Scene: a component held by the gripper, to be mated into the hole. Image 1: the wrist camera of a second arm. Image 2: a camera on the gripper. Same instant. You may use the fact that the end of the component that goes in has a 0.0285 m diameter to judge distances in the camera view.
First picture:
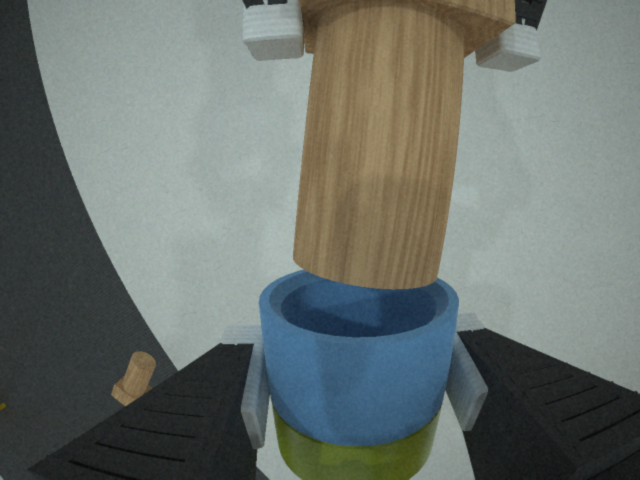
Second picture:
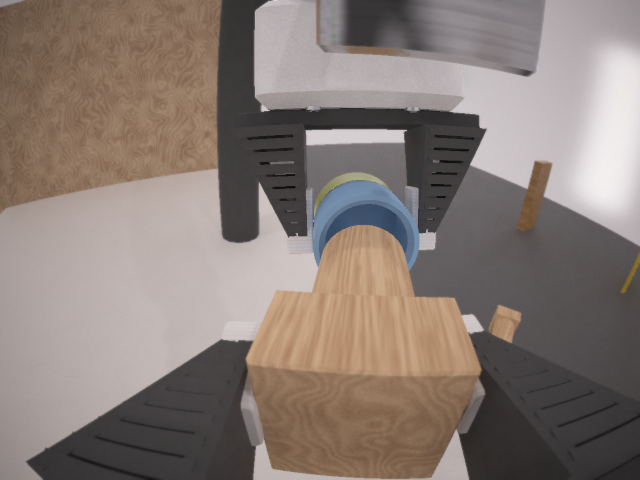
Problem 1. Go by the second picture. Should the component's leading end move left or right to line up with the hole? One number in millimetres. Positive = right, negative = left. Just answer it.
+3

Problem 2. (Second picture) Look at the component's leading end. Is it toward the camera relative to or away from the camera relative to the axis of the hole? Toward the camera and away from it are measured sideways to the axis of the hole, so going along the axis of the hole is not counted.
Away

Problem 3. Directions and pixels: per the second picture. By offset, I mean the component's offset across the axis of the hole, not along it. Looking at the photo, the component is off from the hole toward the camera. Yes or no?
No
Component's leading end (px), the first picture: (365, 262)
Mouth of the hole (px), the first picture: (359, 292)
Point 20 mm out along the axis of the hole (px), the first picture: (358, 183)
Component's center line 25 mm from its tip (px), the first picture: (381, 133)
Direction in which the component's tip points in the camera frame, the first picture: [-0.10, 0.97, 0.22]
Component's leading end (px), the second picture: (363, 264)
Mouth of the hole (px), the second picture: (367, 246)
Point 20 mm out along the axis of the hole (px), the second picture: (377, 275)
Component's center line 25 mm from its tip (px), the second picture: (362, 307)
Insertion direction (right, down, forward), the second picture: [-0.02, -0.39, 0.92]
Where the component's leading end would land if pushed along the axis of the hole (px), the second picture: (361, 259)
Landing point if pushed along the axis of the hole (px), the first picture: (365, 283)

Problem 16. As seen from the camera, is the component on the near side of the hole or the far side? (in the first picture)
far
